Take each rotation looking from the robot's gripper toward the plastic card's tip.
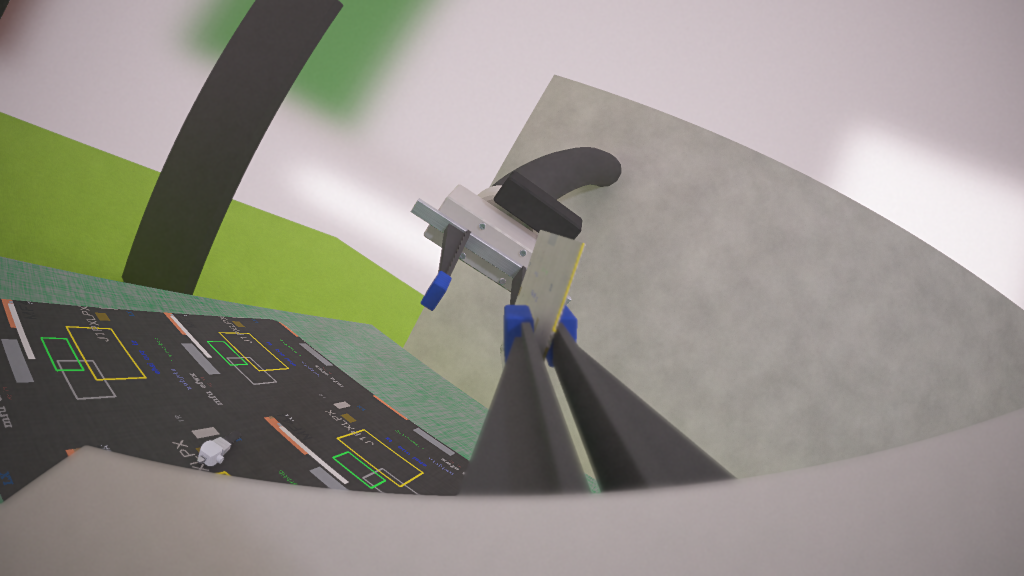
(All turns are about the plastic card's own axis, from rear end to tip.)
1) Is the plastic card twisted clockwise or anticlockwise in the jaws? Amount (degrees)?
Clockwise, 17.5 deg
